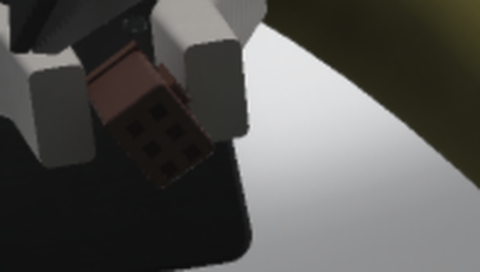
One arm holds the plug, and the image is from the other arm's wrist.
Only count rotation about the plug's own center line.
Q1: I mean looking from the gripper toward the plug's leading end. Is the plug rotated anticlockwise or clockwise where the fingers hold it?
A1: clockwise
